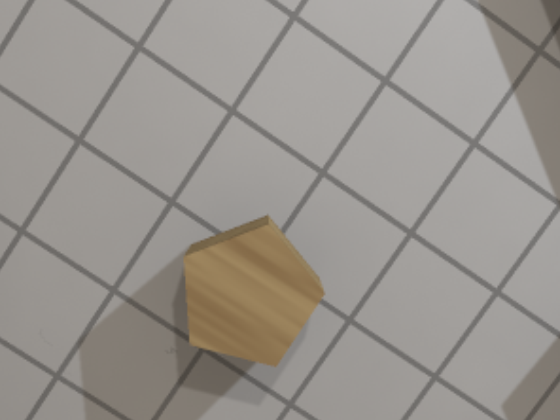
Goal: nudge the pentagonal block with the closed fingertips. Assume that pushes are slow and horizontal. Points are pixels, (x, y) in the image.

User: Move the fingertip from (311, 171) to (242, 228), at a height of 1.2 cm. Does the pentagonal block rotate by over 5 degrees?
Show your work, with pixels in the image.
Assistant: In the image, it goes mostly left.
The center of mass is at (249, 289).
The push's line passes above the center of mass.
Pushing left, above the center of mass, turns it counterclockwise.
Answer: Yes.
